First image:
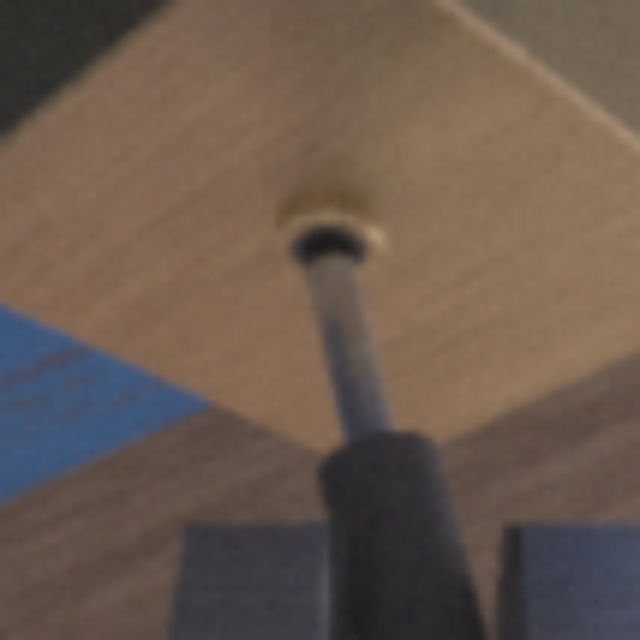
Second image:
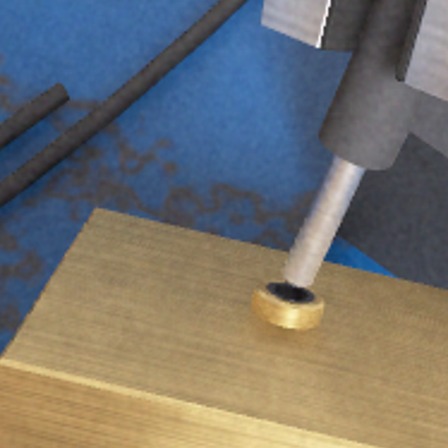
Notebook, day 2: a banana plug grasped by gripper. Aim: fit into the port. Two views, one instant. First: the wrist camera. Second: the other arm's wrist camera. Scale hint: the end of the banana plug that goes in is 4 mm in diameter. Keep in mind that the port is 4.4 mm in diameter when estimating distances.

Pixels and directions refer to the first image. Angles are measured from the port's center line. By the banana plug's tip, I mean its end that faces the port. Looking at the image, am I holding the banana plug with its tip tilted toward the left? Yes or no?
Yes

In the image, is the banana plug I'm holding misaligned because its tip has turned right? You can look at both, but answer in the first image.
No
